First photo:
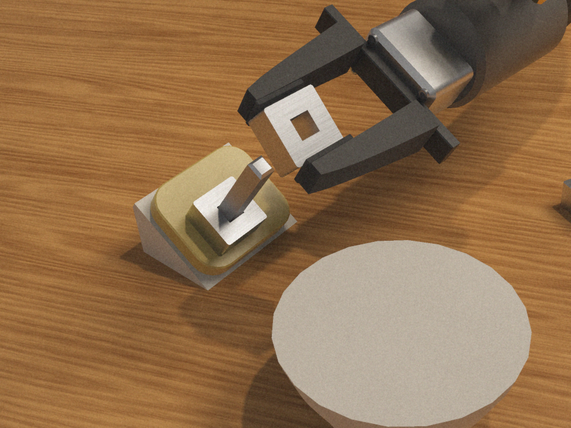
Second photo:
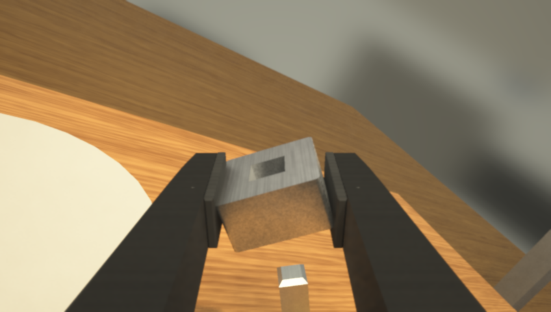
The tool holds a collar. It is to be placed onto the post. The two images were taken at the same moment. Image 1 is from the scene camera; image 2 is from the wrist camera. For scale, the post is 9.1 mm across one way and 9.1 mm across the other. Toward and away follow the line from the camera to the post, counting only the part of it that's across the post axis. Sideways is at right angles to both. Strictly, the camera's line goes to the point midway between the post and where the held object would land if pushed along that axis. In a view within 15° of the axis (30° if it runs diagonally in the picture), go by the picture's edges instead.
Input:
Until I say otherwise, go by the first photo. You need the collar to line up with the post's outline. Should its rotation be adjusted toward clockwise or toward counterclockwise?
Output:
It should be adjusted toward counterclockwise.

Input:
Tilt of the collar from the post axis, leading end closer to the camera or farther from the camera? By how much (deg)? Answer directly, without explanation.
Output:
Farther, 5.5°

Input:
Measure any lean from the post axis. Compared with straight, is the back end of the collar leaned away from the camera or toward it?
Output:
Toward the camera

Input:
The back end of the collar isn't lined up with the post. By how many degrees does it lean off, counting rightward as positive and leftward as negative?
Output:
+11.0°

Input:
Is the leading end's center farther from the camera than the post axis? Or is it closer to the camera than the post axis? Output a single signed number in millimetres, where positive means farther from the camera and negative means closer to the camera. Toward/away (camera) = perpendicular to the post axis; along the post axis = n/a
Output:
2.4

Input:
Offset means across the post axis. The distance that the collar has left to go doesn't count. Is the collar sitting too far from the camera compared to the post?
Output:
Yes
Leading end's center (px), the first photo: (287, 137)
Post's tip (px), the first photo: (262, 166)
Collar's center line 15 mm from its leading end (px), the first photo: (304, 125)
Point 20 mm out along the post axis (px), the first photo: (278, 143)
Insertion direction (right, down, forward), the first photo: [-0.36, 0.43, 0.83]
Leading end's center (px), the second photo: (283, 213)
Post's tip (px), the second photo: (291, 272)
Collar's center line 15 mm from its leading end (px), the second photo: (267, 168)
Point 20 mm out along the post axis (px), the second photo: (286, 220)
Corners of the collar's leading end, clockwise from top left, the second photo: (242, 201), (324, 178), (335, 228), (234, 254)
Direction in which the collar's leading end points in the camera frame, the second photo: [0.30, 0.87, 0.39]
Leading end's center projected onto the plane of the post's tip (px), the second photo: (289, 278)
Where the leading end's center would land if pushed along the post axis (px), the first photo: (267, 164)

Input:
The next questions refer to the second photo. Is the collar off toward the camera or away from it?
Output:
toward

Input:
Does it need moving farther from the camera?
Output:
Yes.
